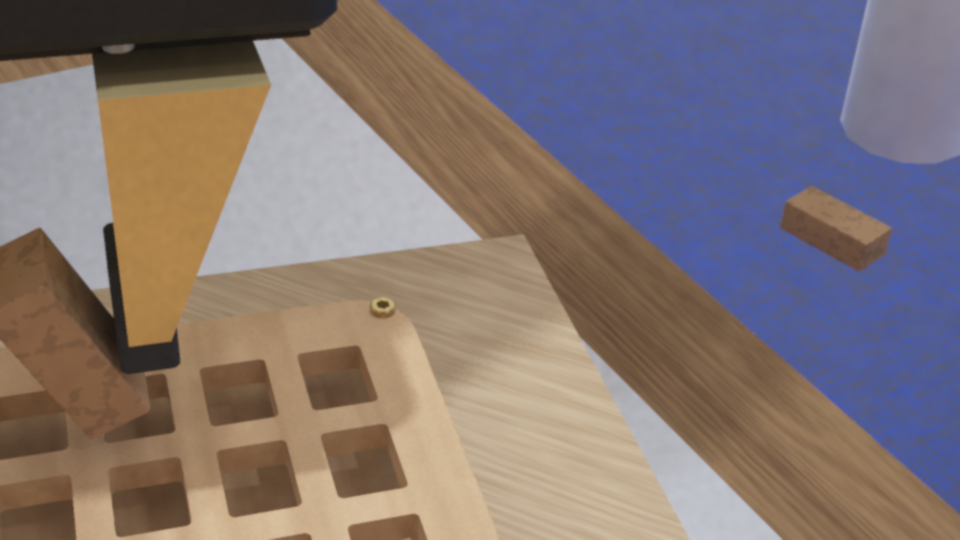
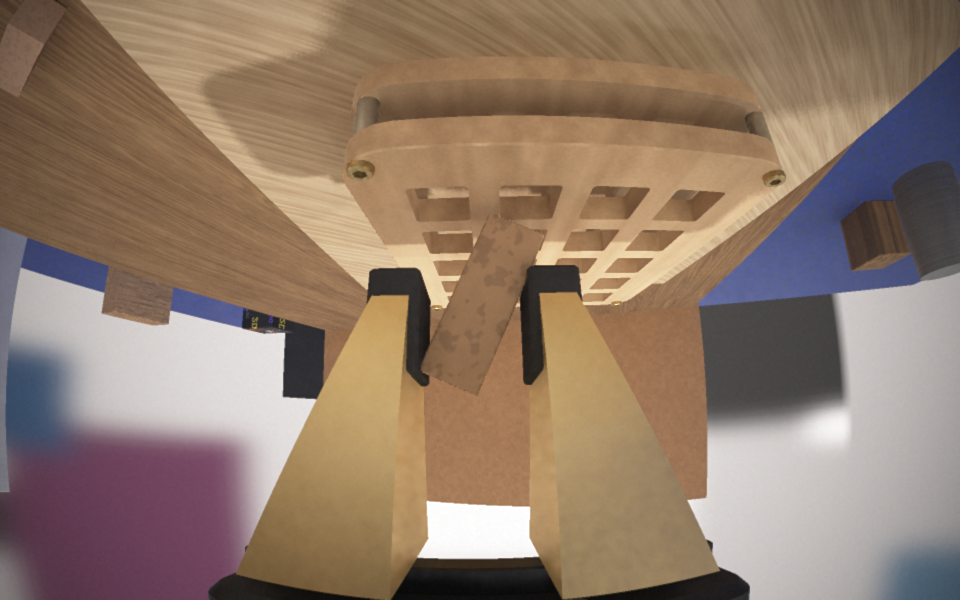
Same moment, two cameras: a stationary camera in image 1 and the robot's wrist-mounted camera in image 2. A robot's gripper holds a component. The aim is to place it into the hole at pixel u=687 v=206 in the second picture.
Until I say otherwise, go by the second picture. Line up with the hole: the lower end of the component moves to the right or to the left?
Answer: Right

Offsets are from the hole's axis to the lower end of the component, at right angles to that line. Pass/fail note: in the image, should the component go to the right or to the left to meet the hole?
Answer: To the right

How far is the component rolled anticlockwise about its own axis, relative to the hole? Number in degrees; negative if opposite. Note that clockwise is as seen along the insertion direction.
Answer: -1

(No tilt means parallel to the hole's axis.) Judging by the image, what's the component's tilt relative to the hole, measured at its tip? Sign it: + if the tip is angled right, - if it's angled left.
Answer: 24°

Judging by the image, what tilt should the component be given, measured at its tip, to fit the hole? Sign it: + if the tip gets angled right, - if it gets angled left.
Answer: -24°
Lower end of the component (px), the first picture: [116, 395]
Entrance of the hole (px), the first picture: [336, 376]
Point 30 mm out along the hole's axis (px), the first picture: [335, 260]
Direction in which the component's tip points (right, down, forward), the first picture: [0.34, 0.66, 0.67]
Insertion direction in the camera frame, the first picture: [-0.06, 0.80, 0.60]
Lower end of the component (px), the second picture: [514, 237]
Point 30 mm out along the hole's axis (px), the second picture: [705, 326]
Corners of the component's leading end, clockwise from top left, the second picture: [489, 212], [545, 234], [535, 258], [488, 239]
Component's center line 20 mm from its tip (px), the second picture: [480, 315]
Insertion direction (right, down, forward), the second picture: [-0.01, -0.97, 0.23]
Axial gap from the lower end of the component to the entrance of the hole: 6.9 mm
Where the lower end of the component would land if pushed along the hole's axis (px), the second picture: [512, 210]
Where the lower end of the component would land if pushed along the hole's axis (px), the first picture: [120, 421]

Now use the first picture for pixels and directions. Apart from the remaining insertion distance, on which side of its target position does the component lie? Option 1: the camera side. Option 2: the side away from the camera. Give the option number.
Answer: 1

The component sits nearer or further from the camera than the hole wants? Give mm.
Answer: Nearer, 7.8 mm.
